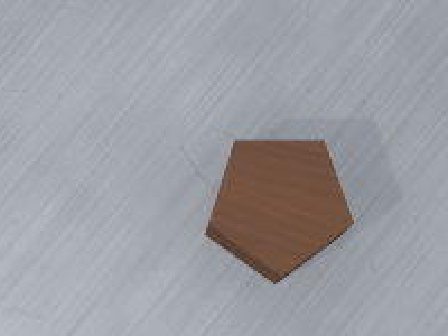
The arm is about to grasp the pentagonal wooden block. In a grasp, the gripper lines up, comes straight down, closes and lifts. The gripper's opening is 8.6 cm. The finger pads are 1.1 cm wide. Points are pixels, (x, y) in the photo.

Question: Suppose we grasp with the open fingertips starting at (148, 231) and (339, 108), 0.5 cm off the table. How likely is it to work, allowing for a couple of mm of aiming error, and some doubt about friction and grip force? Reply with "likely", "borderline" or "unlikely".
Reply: unlikely
